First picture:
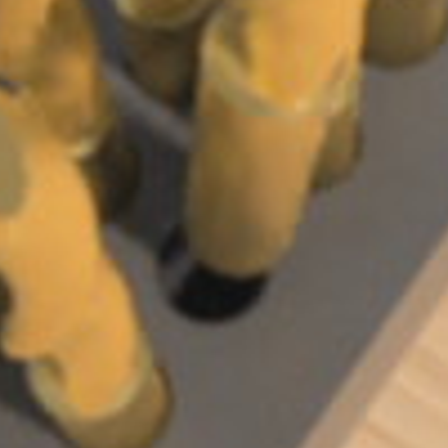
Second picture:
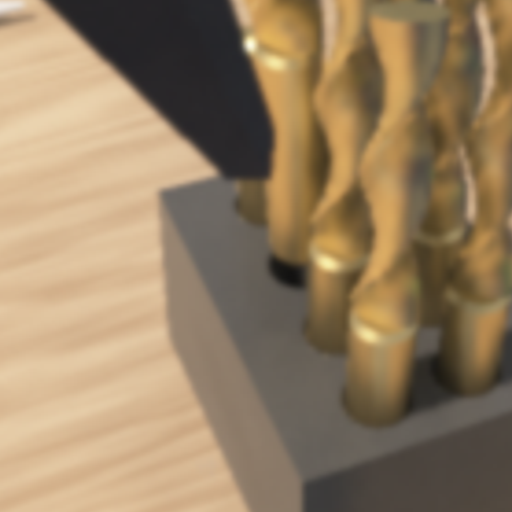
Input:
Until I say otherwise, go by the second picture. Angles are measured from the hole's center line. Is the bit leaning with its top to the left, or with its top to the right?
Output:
Top to the left
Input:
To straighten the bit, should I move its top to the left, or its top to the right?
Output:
Top to the right
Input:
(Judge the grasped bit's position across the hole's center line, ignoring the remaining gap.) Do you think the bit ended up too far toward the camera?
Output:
Yes
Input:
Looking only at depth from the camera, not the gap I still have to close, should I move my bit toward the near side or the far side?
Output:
Toward the far side.
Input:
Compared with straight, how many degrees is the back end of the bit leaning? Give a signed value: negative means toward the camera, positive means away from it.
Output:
-5°
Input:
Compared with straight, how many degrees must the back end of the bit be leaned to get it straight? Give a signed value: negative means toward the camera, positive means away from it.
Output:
+5°
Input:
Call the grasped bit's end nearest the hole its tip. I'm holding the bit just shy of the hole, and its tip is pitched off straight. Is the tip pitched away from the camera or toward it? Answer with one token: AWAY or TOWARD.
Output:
AWAY
